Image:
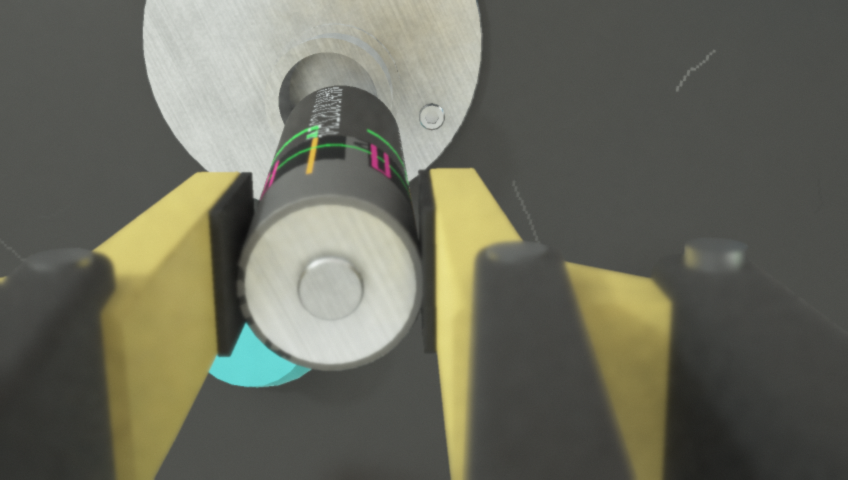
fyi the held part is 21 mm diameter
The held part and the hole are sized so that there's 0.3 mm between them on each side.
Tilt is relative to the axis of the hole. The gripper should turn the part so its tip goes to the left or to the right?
So the tip goes to the right.

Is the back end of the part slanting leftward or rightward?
It slants rightward.

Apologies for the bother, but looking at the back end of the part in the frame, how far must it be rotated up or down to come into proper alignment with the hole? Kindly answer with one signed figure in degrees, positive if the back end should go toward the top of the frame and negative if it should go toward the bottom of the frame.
+4°

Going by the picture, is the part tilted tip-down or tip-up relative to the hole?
tip-up

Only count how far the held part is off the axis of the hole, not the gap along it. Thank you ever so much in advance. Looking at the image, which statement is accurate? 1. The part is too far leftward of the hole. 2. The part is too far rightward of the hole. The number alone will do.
2

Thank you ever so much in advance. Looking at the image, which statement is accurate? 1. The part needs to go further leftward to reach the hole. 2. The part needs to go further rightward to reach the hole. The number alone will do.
1

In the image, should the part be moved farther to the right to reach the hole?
No

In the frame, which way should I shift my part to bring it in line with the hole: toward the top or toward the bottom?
top
